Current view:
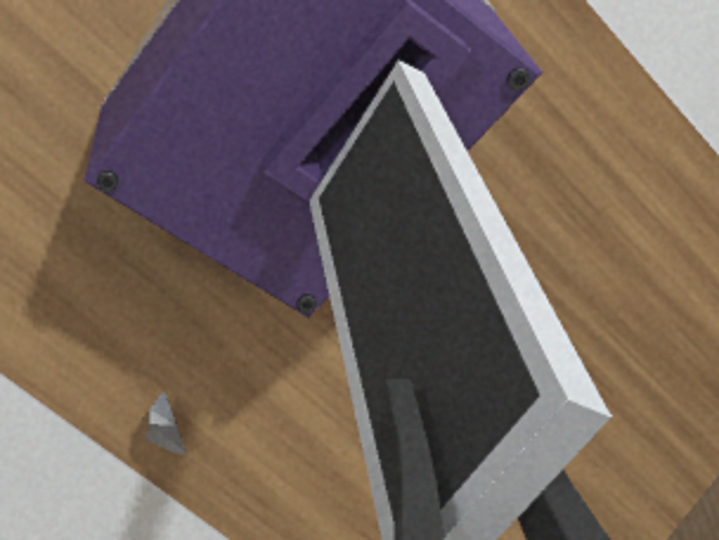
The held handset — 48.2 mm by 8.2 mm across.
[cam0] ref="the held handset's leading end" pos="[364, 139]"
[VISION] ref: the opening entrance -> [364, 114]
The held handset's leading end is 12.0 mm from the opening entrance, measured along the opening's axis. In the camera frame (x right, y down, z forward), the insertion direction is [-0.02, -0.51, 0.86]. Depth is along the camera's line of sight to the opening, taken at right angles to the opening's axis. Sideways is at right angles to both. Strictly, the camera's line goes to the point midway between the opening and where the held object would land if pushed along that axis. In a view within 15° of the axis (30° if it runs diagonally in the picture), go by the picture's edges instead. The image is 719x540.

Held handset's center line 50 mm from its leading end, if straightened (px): [394, 231]
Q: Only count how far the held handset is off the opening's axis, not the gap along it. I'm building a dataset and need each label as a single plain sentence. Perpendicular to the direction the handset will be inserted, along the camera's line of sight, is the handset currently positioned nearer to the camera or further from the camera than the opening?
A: It is positioned further from the camera.
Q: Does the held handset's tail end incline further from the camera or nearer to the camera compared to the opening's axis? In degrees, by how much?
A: Further, 1°
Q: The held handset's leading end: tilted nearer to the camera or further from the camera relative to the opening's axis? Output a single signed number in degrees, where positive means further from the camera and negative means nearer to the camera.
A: -1
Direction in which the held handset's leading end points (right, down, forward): [-0.04, -0.52, 0.86]
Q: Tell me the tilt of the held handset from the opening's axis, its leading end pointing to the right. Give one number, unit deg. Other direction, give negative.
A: -1
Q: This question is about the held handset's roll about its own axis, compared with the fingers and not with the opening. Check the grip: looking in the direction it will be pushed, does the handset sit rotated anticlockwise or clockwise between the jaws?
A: It sits rotated clockwise between the jaws.
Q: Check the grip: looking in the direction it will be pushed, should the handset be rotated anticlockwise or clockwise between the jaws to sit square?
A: It should be rotated anticlockwise between the jaws.
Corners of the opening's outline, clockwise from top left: [409, 39], [434, 58], [323, 183], [298, 167]
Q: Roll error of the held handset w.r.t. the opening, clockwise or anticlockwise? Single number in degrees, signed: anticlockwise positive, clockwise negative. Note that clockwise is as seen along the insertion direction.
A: 9
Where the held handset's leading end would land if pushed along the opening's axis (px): [358, 121]
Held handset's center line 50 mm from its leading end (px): [398, 233]
